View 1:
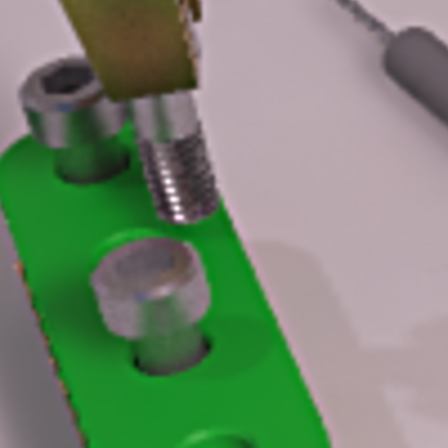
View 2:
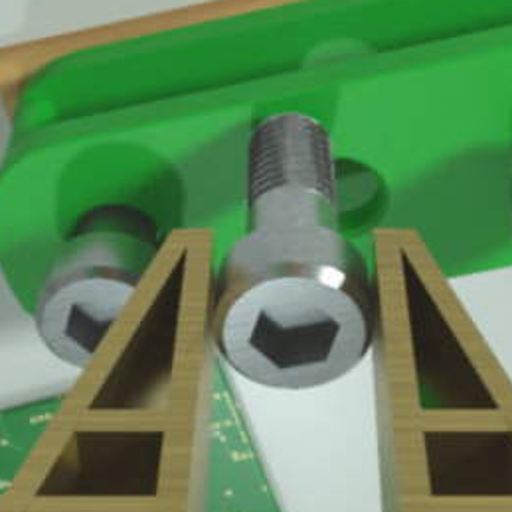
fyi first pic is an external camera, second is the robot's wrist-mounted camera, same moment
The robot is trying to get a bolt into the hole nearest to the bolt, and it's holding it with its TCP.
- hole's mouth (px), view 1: x=130, y=253
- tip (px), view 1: x=189, y=207
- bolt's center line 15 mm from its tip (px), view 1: x=166, y=123
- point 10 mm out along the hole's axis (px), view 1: x=113, y=197
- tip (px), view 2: x=290, y=147
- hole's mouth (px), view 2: x=337, y=199
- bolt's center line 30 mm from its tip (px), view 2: x=293, y=314
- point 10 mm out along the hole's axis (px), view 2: x=340, y=250
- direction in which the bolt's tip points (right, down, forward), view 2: [-0.01, -0.45, 0.90]
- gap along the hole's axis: 3 mm
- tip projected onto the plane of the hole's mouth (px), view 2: x=290, y=134
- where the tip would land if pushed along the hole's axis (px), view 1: x=193, y=222
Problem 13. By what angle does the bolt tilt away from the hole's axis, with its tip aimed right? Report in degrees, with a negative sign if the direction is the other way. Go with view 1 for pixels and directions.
-1
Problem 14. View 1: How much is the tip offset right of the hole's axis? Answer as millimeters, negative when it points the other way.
10
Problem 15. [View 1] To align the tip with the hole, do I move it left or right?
left
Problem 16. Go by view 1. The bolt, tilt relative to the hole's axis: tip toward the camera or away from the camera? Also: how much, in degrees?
away, 1 degree
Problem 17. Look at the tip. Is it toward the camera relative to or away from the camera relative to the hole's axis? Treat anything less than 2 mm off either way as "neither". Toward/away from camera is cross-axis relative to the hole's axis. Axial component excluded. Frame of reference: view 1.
away
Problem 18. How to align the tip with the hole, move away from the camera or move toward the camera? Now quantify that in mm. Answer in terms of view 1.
toward, 4 mm
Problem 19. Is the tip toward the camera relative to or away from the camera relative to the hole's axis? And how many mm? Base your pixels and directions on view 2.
toward, 10 mm
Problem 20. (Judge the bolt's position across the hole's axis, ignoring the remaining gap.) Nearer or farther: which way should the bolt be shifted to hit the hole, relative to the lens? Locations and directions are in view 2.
Farther
